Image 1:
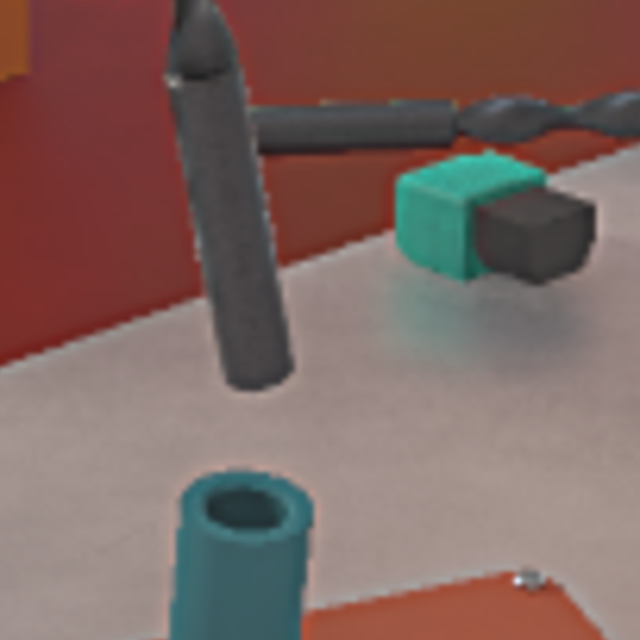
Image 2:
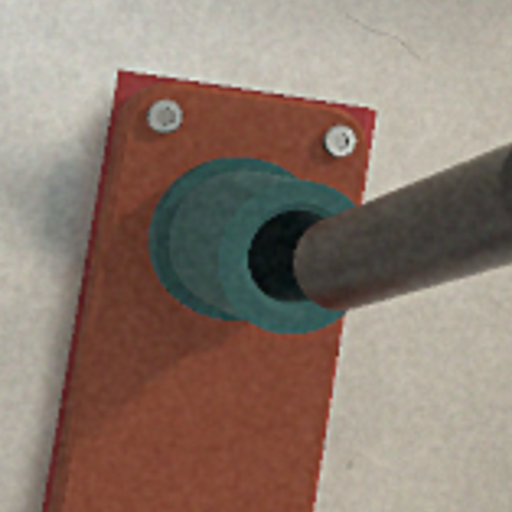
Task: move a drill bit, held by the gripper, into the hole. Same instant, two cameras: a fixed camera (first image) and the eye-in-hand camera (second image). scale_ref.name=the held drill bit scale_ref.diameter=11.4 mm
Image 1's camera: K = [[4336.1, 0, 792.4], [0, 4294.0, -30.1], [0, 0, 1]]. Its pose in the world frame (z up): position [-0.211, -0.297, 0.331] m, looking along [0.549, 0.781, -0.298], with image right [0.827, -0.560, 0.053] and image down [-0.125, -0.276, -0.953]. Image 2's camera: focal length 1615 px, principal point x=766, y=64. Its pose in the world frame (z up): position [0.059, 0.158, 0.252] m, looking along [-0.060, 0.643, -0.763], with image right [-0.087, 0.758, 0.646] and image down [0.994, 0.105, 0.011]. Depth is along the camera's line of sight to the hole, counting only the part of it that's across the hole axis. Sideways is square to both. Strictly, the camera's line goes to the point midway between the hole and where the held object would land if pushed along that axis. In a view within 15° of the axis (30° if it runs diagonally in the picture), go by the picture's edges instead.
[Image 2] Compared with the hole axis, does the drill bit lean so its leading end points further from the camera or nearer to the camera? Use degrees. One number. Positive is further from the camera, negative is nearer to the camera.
-1
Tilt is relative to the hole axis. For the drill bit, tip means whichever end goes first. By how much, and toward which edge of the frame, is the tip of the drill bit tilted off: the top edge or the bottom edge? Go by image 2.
13° toward the bottom edge
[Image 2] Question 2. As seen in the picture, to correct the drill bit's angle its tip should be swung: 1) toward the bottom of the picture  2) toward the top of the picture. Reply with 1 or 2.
2
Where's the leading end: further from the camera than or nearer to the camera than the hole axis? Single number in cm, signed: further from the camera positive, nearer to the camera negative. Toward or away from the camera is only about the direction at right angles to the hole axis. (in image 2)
-0.2
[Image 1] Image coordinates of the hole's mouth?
x=246, y=505
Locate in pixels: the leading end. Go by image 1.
x=259, y=376
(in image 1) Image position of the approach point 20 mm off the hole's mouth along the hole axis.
x=257, y=396
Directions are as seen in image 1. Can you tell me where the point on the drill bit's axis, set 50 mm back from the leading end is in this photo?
x=208, y=97
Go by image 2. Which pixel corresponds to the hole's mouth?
x=297, y=257
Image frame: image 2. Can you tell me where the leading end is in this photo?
x=337, y=264
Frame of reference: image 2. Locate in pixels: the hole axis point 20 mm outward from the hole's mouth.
x=341, y=271
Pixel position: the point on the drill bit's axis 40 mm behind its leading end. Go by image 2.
x=486, y=213
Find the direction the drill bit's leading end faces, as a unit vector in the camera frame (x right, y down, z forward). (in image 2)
[-0.58, 0.23, 0.78]
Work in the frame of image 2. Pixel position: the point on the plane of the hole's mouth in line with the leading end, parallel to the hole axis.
x=281, y=247
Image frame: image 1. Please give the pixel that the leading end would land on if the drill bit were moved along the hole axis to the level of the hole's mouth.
x=246, y=514
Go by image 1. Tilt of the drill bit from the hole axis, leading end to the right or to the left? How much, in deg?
Right, 13°
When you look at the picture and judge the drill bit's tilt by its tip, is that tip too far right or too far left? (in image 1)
The tip is too far right.
